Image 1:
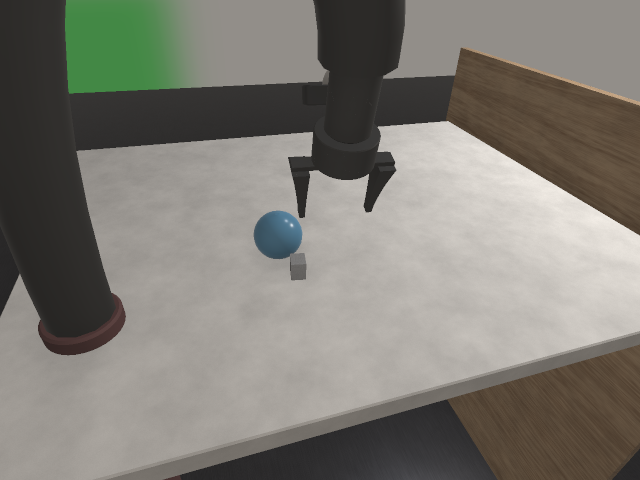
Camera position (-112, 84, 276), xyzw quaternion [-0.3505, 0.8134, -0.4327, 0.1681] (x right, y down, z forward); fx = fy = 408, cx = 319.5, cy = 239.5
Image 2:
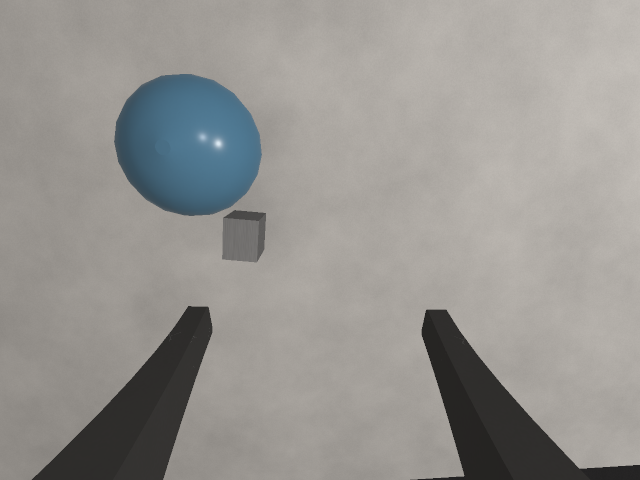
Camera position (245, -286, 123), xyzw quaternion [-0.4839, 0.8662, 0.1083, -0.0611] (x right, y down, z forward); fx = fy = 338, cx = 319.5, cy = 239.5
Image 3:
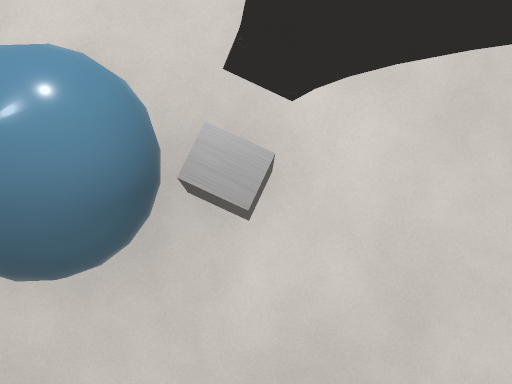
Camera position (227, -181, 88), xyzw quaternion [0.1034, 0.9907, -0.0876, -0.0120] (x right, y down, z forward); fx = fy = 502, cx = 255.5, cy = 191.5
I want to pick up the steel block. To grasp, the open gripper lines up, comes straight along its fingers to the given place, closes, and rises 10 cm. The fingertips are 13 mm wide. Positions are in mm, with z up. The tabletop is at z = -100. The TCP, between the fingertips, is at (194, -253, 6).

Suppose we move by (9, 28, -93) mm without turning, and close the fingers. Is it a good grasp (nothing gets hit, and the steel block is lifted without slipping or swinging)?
No

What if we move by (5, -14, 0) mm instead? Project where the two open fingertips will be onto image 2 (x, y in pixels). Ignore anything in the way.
(232, 290) and (450, 293)

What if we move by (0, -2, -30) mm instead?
(234, 285) and (408, 287)

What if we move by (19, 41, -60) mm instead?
(164, 275) and (309, 277)

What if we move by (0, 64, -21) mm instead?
(113, 362) and (287, 364)

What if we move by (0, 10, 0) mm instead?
(190, 329) and (401, 332)

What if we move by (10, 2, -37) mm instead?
(218, 268) and (387, 270)

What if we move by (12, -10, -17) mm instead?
(226, 265) and (421, 268)
